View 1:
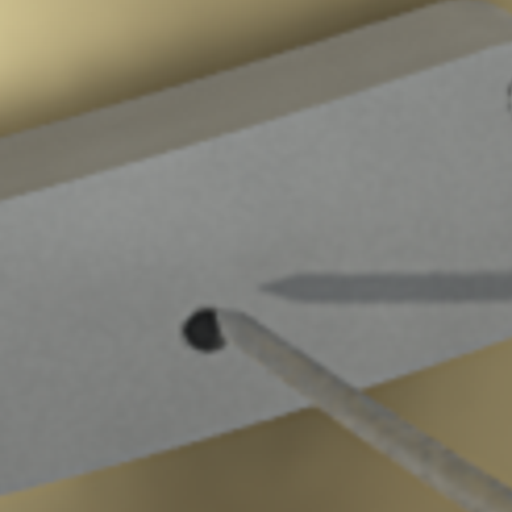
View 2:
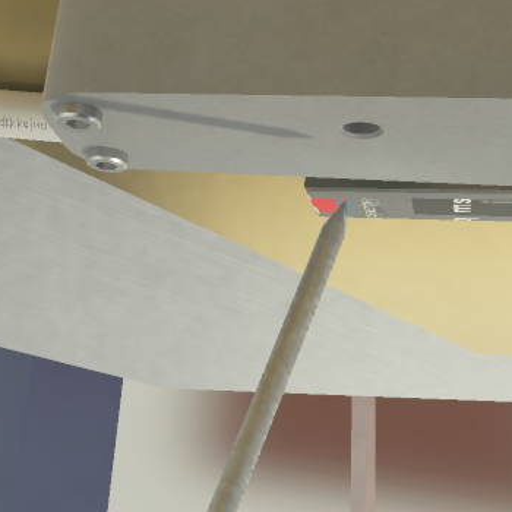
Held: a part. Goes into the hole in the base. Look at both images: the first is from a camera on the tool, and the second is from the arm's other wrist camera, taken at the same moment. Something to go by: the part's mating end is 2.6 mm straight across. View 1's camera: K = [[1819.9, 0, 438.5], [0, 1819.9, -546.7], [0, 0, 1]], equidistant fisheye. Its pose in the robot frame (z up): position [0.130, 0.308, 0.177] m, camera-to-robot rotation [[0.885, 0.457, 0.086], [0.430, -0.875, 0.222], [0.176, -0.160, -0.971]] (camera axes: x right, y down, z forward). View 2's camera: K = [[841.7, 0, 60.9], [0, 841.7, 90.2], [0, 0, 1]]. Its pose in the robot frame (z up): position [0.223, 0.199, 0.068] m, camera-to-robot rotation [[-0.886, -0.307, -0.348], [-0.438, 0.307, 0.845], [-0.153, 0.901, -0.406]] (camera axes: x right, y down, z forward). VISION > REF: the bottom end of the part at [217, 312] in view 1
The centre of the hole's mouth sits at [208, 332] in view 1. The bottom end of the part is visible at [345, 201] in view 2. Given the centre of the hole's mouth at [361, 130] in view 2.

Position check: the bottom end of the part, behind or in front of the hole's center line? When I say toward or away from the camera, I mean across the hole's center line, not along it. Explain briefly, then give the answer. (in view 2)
View 2: leading end at [345, 201], hole at [361, 130]
View 1: leading end at [217, 312], hole at [208, 332]
Let g be the gap along the axis, d the offset away from view 2's camera, and s the offset to the right in view 2
s ≈ -1.6 mm
In view 2 it looks 8.2 mm out along the axis: 0.92 g + 0.39 d = 8.2
In view 1 it looks -1.5 mm out along the axis: 0.32 g - 0.94 d + 0.15 s = -1.5
Solving: g = 7.3 mm, d = 3.8 mm
So: Behind
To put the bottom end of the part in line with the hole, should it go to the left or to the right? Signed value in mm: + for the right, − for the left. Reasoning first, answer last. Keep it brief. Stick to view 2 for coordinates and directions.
Leading end at [345, 201], hole at [361, 130]
Gap along the axis ≈ 7.3 mm
Pushed straight in, it lands at [346, 143]
Its miss has a component of 14.7 px to the left
Scale that way ≈ 9.07 px/mm
Offset = 14.7 / 9.07 = 1.6 mm
So: +1.6
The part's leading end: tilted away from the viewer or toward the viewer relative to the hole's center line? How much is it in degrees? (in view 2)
Away, 6°
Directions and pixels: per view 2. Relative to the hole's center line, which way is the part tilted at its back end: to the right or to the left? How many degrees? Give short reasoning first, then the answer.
Leading end at [345, 201]
30 mm back along its center line: [245, 451]
If it were straight, that would be at [340, 485]
The difference has a component of 95.1 px to the left
At about 10.3 px/mm, that's 95.1 / 10.3 = 9.2 mm
Its back end leans asin(9.2 / 30) = 18° that way, so its leading end points to the right
So: Left, 18°
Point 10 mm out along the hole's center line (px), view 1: [215, 371]
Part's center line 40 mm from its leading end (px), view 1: [471, 488]
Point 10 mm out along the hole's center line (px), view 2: [360, 214]
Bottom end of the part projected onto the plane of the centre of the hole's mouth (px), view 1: [211, 286]
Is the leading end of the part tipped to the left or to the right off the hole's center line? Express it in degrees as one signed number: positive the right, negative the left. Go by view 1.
-19
